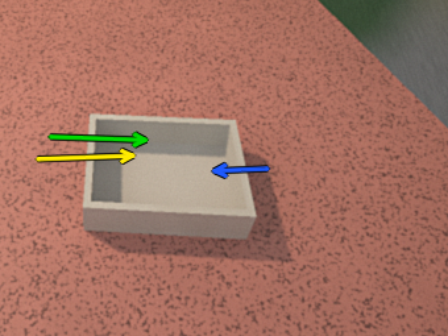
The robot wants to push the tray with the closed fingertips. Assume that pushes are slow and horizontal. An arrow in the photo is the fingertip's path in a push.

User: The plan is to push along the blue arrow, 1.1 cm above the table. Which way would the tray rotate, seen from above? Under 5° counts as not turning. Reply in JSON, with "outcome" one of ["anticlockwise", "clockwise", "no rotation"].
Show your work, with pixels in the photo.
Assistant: The push goes from (267, 168) to (214, 170).
In the photo, it goes mostly left.
The center of mass is at (162, 176).
The push's line passes through the center of mass.
Pushing left, through the center of mass, slides it with almost no turn.
Answer: {"outcome": "no rotation"}
